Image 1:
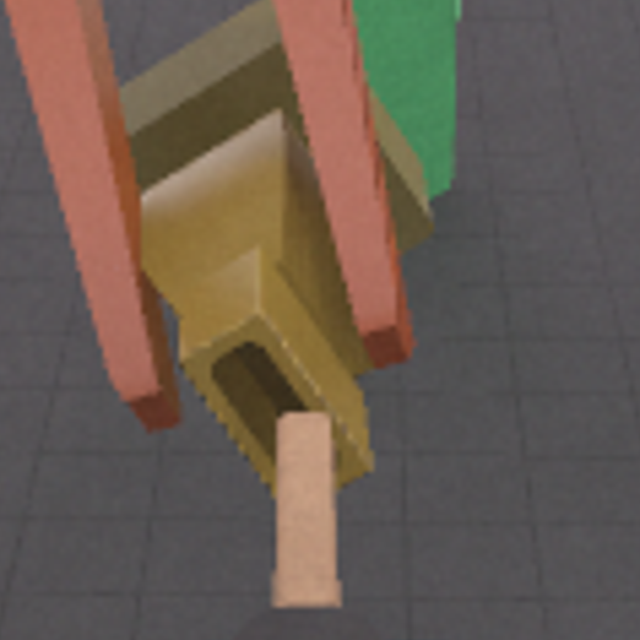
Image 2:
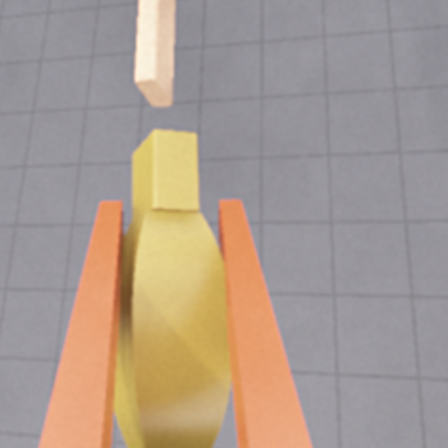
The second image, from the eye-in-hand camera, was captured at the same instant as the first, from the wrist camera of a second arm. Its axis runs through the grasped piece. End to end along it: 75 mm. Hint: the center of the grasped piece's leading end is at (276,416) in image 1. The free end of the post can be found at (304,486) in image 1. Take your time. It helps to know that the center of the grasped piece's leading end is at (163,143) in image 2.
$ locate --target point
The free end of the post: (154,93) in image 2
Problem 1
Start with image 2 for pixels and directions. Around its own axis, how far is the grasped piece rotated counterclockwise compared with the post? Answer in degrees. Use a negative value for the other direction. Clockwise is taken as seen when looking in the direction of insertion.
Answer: -32
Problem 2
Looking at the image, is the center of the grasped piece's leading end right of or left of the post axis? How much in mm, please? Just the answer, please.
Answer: 2 mm right
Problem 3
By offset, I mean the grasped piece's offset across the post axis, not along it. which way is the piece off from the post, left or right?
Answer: right
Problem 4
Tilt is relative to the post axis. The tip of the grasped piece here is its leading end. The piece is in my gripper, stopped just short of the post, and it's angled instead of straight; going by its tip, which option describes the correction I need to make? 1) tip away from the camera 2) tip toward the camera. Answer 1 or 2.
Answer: 1
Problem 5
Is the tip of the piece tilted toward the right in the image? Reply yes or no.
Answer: no
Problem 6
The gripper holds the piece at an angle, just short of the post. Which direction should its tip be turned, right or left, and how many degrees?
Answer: Right, 3 degrees
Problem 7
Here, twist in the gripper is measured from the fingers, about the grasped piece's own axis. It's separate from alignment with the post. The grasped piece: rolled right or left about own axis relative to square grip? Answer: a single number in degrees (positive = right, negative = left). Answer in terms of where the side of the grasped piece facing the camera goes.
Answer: 16
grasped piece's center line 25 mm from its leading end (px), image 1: (271,302)
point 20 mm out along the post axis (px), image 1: (302,363)
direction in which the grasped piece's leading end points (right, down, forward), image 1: [0.02, 0.35, -0.94]
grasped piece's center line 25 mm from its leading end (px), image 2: (165,274)
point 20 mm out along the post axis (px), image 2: (150,188)
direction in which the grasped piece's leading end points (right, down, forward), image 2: [0.00, -0.92, 0.40]
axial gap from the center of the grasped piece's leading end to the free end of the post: 11 mm
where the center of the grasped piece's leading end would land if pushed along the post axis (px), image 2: (164,92)
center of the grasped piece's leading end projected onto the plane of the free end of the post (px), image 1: (275,486)
